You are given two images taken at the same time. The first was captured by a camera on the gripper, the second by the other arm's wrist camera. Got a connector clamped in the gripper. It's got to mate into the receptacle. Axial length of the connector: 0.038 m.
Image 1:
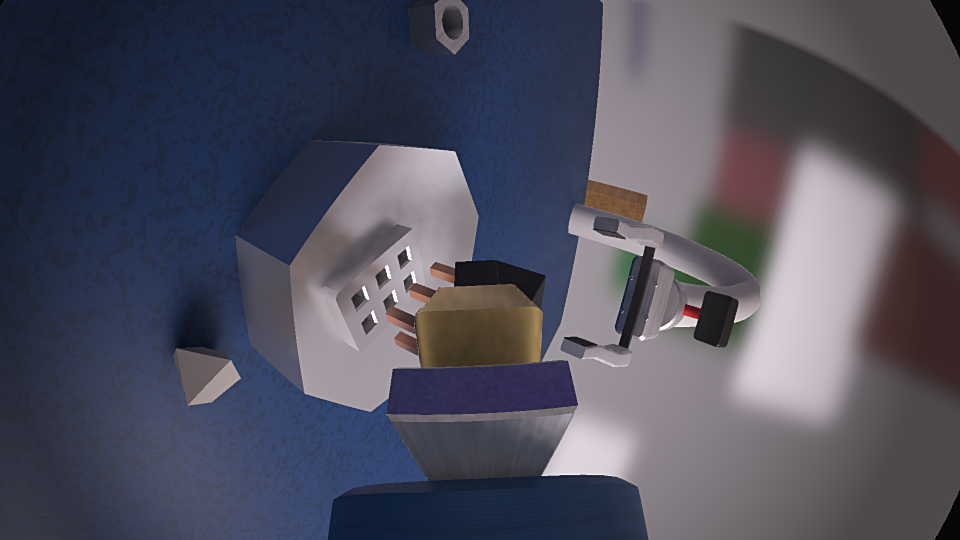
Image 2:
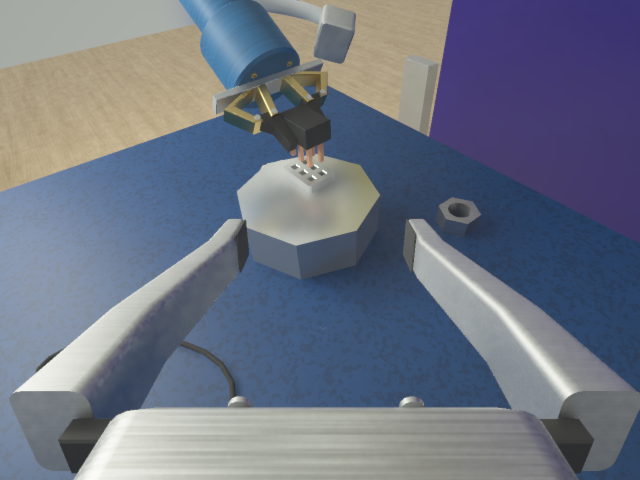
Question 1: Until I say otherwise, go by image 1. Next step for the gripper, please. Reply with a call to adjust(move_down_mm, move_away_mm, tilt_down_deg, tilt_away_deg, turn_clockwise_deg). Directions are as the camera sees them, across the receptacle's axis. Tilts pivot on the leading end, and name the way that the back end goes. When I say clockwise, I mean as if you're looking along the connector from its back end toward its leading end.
adjust(-0.1, -0.3, 0, 0, 0)
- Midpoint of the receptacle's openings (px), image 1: (387, 289)
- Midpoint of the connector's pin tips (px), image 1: (415, 302)
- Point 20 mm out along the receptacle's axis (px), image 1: (432, 309)
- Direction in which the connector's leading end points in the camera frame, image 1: [-0.87, -0.29, 0.41]
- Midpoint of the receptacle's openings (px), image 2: (308, 169)
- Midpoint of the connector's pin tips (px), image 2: (307, 157)
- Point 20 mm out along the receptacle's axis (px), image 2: (306, 150)
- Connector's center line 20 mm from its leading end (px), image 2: (305, 137)
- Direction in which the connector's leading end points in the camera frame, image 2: [0.04, 0.70, 0.71]
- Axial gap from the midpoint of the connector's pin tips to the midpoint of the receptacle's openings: 13.0 mm
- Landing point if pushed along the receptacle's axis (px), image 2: (308, 170)
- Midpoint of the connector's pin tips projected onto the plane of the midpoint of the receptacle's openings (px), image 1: (387, 290)
